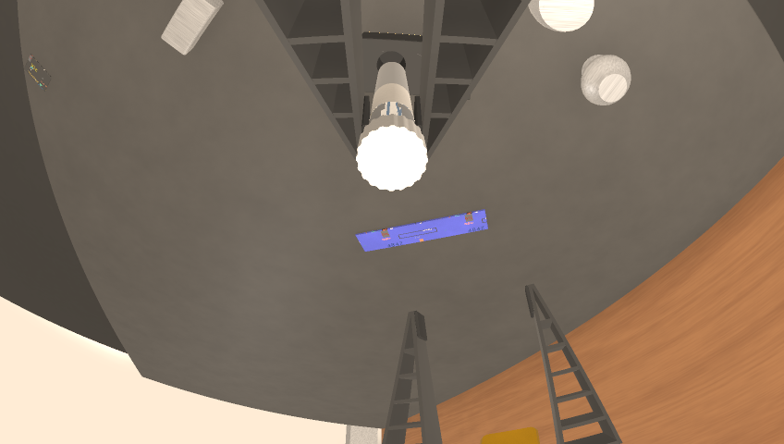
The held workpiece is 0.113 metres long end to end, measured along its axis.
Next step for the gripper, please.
It's lined up and straight, so slide it straight in.
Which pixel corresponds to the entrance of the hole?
(391, 65)
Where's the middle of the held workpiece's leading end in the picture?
(391, 74)
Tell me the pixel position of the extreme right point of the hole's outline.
(405, 65)
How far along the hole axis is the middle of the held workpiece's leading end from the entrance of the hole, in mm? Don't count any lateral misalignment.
Hard to tell when looking along the axis: roughly 29 to 55 mm. A side view would settle it.
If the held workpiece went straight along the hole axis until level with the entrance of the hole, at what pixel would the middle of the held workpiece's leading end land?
(391, 63)
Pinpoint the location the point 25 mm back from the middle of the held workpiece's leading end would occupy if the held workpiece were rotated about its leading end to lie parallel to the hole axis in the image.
(391, 84)
